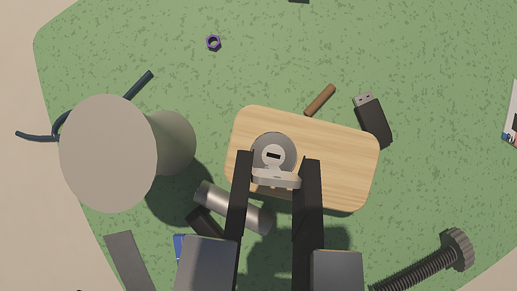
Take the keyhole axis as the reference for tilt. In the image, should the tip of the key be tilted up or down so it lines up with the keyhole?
down

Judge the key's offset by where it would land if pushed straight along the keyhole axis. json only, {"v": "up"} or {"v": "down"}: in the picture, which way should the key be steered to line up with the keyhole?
{"v": "up"}

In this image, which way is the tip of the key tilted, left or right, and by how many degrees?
Left, 3 degrees

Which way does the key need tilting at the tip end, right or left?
Right

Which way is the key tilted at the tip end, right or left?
Left

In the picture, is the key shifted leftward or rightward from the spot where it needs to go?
It's shifted leftward.

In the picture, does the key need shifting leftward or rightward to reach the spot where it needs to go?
It needs shifting rightward.
